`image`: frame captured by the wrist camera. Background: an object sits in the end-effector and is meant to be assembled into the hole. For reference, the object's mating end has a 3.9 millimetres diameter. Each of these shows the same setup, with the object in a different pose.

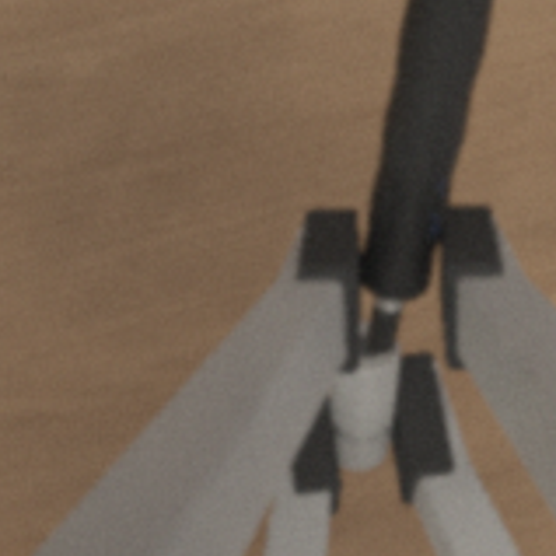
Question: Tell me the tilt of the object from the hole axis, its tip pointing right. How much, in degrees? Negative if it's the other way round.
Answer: -4
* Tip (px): (380, 343)
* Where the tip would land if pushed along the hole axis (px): (377, 371)
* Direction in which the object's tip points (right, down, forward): [-0.13, 0.73, 0.67]
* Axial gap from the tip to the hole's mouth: 5.7 mm

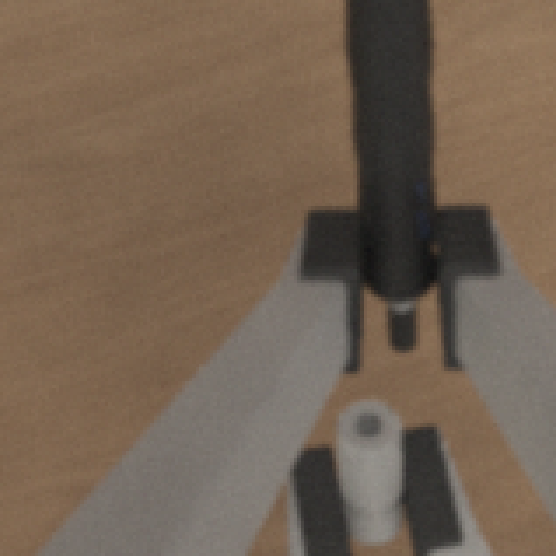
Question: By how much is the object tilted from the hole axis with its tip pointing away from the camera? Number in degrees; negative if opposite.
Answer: 3
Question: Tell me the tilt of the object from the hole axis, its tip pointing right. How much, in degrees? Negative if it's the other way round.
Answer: 1
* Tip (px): (403, 341)
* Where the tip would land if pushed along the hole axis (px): (405, 423)
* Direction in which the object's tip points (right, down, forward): [0.03, 0.72, 0.70]
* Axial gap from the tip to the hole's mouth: 17.3 mm

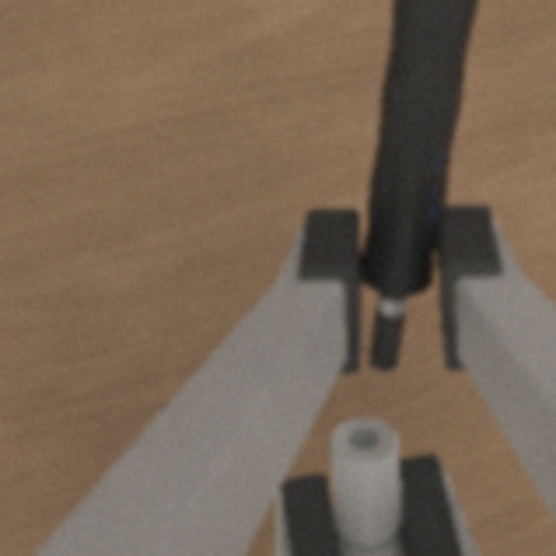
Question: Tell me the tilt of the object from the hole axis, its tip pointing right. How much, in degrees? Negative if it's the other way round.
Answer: -8
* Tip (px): (383, 362)
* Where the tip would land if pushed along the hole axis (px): (385, 433)
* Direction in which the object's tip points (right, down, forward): [-0.11, 0.86, 0.49]
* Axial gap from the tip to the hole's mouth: 11.8 mm

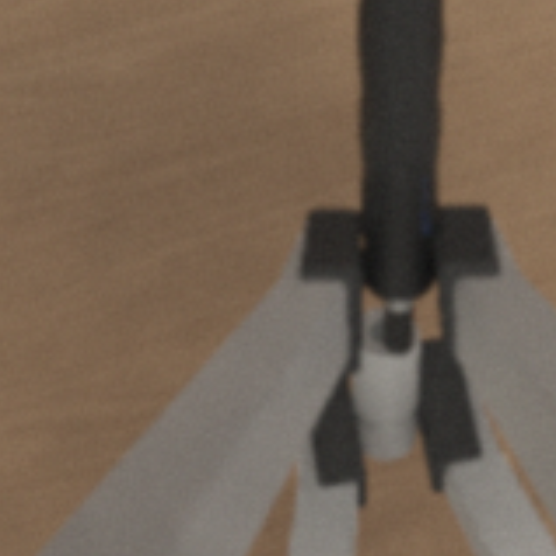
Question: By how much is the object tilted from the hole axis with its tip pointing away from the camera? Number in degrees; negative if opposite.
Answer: 0
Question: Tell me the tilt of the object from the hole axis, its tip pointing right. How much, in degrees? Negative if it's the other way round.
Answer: 0
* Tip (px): (398, 344)
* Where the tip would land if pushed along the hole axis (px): (398, 344)
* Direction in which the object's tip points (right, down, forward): [0.00, 0.74, 0.68]
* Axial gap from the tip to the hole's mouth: 0.2 mm

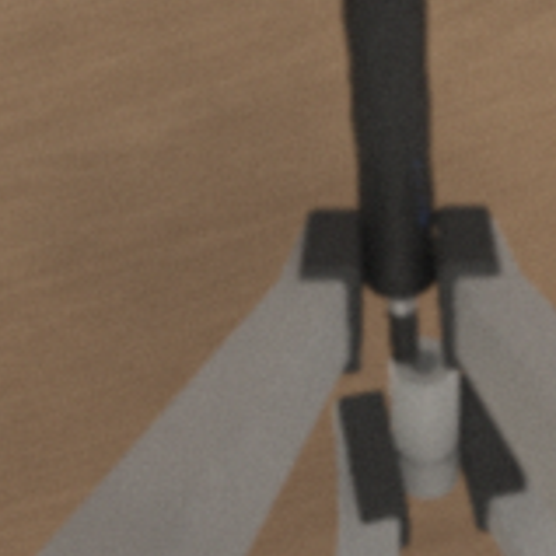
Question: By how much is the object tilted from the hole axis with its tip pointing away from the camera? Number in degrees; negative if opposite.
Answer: -3
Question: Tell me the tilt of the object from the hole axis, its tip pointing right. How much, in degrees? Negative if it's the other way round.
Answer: 1
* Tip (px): (405, 354)
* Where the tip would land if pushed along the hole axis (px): (405, 361)
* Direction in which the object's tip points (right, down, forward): [0.05, 0.81, 0.58]
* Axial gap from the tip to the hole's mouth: 1.4 mm

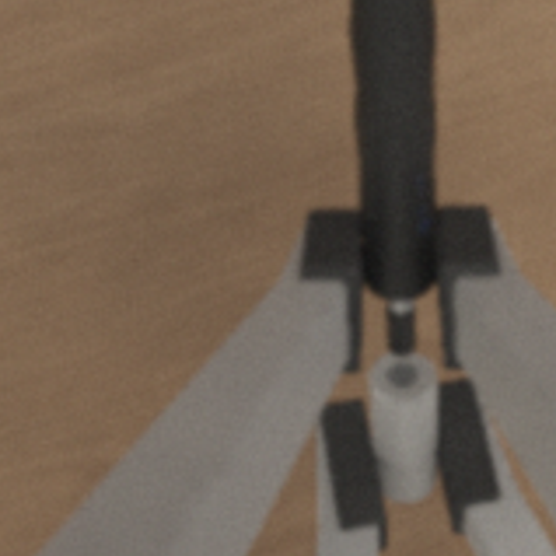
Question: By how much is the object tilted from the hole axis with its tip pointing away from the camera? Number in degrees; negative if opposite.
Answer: 0
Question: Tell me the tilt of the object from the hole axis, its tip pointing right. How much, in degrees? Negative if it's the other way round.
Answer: 0
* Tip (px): (401, 346)
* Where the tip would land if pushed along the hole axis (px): (402, 374)
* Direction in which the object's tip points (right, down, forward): [0.02, 0.75, 0.66]
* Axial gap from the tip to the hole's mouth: 5.8 mm

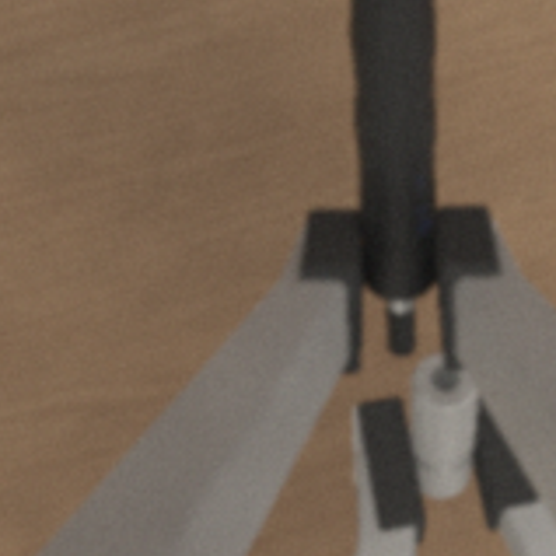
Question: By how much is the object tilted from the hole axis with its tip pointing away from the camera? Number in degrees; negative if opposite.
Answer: -4
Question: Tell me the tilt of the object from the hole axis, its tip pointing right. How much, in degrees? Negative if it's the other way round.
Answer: 2
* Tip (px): (401, 346)
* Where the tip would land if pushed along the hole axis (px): (401, 373)
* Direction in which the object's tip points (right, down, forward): [0.02, 0.75, 0.66]
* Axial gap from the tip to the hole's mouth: 6.1 mm

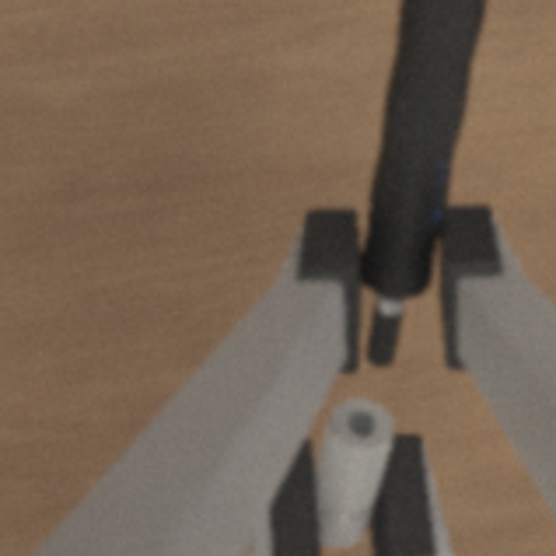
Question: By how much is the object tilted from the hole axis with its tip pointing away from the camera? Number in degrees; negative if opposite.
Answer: -7
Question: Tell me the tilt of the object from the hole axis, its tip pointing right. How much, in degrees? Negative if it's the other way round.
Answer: 4
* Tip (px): (379, 357)
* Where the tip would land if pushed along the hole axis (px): (364, 415)
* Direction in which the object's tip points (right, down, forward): [-0.14, 0.83, 0.54]
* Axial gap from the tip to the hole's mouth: 12.0 mm
